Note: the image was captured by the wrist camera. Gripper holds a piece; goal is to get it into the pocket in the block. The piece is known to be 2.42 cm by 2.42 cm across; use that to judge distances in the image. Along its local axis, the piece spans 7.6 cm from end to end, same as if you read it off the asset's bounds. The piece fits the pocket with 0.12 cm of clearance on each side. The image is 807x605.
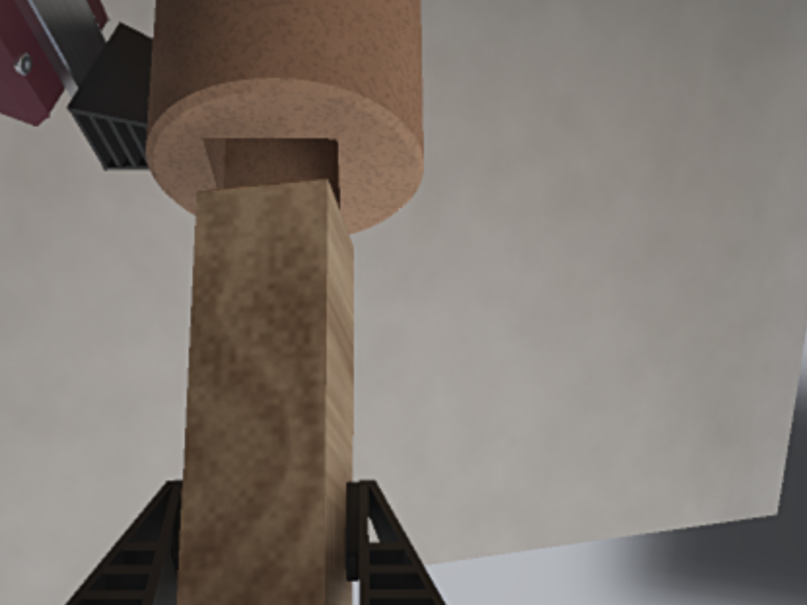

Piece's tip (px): (279, 217)
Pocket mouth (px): (276, 176)
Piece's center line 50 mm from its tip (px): (273, 471)
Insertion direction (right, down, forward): [0.00, -0.97, 0.24]
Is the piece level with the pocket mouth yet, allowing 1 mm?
No
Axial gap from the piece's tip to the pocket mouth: 17.5 mm
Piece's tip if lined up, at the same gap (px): (274, 252)
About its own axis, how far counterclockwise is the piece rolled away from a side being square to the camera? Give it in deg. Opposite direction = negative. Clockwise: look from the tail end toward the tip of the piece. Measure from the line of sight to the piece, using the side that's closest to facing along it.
16
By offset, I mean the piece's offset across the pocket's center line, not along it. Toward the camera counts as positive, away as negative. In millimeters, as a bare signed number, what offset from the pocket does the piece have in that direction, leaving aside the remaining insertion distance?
13.9
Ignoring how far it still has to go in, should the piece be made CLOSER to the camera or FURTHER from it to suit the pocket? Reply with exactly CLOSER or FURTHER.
FURTHER
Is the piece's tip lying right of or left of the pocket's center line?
Right
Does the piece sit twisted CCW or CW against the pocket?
It sits twisted 10° CCW.
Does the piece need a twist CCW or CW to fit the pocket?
It needs a 10° twist CW.
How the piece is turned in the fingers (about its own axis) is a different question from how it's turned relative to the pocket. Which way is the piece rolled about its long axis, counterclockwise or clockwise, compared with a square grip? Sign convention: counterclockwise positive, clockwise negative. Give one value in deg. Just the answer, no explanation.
10
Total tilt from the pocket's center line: 0°
